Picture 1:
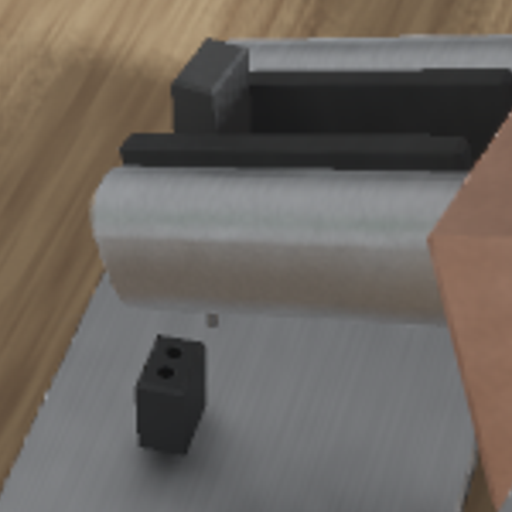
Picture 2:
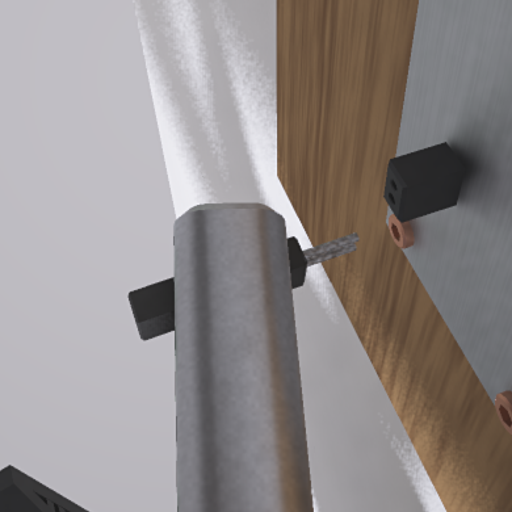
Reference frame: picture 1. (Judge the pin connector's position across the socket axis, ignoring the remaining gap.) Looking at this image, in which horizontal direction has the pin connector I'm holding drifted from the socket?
To the right.
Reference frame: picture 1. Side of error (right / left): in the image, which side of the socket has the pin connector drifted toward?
Right
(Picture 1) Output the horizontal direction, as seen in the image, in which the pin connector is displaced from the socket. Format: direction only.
right
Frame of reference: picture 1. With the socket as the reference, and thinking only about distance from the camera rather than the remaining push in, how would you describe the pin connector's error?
Closer to the camera than the target
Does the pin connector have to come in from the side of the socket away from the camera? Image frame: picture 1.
No
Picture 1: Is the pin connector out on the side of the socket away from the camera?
No
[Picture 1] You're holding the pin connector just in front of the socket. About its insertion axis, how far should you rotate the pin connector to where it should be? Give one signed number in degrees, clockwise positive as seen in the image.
-10°
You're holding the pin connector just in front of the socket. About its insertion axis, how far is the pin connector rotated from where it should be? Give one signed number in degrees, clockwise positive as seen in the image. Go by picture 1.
+10°
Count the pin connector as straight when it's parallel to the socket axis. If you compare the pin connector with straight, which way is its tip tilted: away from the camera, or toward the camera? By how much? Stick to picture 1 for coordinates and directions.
Away from the camera, 2 degrees
